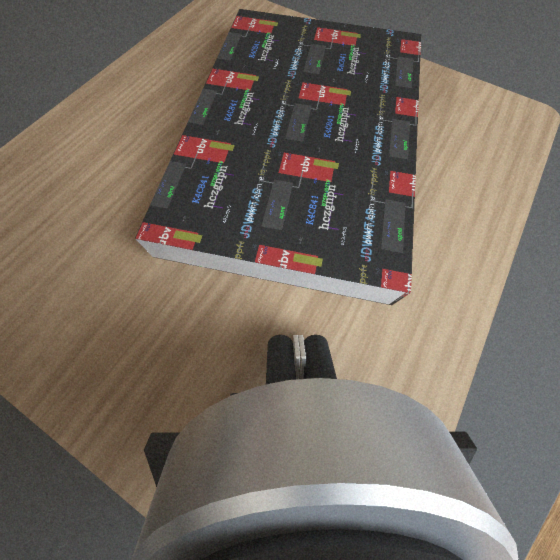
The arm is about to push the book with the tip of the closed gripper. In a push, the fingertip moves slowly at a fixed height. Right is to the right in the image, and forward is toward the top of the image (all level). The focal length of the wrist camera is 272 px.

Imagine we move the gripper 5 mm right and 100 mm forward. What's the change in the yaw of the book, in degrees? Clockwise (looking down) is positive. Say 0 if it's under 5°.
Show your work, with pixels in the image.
The push goes from [297, 351] to [301, 181].
In the image, it goes mostly up.
The center of mass is at [303, 132]. Projected to the push's height, it's at [302, 136].
The push's line passes through the center of mass.
Pushing up, through the center of mass, slides it with almost no turn.
Answer: 0

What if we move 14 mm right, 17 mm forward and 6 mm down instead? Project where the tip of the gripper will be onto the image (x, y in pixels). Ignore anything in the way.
[322, 318]

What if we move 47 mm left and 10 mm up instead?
[192, 348]
